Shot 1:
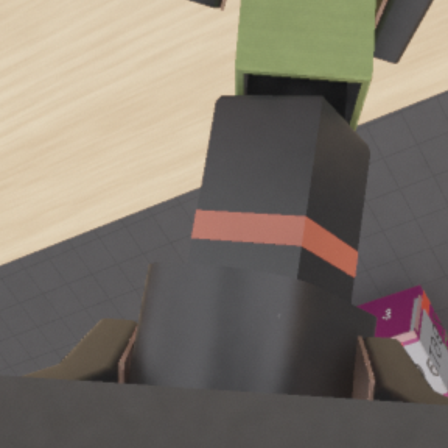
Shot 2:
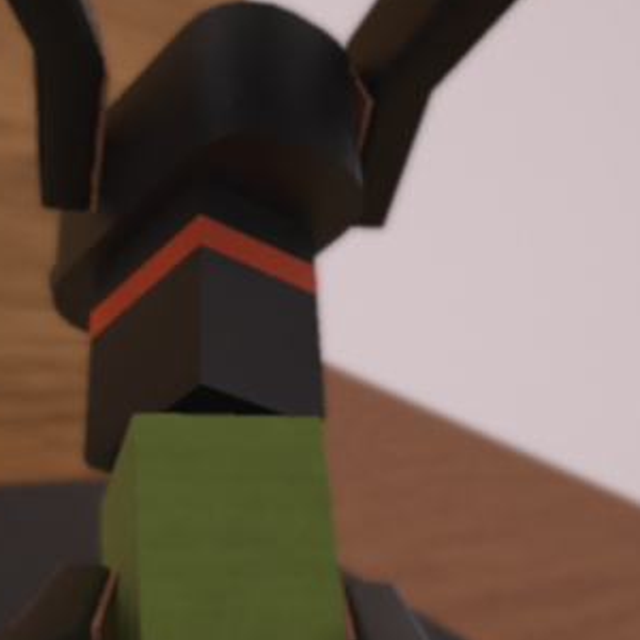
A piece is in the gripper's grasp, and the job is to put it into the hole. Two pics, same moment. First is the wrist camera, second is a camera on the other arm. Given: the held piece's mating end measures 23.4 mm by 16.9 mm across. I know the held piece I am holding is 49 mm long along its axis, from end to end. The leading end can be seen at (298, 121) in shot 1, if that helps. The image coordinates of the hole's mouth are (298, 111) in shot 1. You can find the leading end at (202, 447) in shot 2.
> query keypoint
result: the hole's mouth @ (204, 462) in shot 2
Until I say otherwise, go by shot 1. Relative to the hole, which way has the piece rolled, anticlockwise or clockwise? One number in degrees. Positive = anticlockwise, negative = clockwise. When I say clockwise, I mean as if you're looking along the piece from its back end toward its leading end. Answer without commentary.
24

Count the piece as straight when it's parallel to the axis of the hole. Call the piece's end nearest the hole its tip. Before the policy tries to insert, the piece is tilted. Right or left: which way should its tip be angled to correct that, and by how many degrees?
Left, 5 degrees

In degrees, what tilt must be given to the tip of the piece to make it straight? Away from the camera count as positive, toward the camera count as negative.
+6°

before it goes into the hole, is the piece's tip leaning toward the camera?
yes

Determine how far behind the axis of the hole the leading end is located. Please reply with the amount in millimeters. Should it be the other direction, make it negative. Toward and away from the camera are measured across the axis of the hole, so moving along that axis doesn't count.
0

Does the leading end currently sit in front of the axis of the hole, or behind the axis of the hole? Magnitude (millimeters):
0 mm

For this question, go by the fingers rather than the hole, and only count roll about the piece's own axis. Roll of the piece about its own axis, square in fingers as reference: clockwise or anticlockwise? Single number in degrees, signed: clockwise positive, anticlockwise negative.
-25
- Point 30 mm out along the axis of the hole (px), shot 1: (285, 300)
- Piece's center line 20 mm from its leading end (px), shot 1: (279, 247)
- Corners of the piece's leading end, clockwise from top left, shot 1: (220, 95), (321, 95), (368, 145), (278, 142)
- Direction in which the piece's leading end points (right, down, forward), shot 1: [0.14, -0.96, 0.22]
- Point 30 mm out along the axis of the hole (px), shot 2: (188, 233)
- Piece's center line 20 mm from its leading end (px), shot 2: (201, 302)
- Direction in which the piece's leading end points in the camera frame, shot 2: [0.04, 0.83, -0.55]
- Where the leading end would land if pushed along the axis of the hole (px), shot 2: (203, 462)
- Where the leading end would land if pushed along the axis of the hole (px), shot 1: (298, 111)
